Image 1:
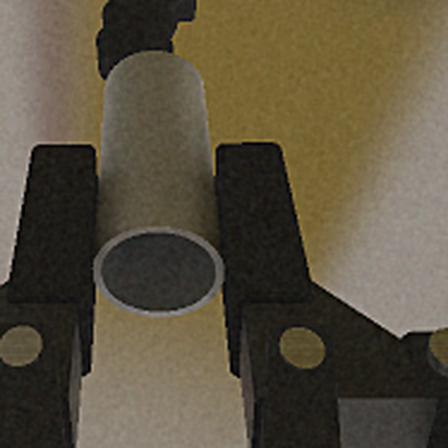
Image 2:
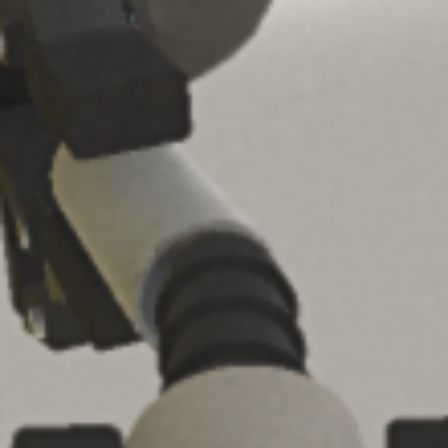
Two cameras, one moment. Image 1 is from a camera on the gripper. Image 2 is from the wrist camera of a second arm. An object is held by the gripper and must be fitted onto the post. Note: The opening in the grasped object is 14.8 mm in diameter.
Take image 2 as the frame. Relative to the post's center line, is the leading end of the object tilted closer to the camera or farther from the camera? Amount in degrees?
closer, 8 deg
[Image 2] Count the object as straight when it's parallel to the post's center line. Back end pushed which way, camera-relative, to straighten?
Toward the camera.
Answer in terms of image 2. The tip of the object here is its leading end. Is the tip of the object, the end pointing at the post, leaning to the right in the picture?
Yes
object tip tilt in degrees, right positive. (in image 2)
17
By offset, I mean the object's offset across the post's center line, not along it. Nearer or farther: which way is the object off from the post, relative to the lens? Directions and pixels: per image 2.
Farther
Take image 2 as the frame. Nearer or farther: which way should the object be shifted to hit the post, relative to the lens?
Nearer
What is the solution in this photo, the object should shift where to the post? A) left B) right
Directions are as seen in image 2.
B
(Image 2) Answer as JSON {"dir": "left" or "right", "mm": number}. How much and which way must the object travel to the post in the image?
{"dir": "right", "mm": 2}
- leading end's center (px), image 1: (154, 90)
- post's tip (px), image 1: (129, 73)
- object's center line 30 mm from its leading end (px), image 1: (157, 230)
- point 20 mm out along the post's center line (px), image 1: (111, 176)
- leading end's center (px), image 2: (207, 292)
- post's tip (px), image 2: (222, 277)
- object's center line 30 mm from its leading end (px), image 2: (128, 189)
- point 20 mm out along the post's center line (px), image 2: (211, 175)
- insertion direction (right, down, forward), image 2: [0.05, 0.44, -0.90]
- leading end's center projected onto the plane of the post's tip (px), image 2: (209, 316)
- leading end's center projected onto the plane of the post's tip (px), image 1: (157, 70)
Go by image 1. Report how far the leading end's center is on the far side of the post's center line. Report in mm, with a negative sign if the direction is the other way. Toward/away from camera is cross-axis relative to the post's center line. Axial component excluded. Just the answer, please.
-2
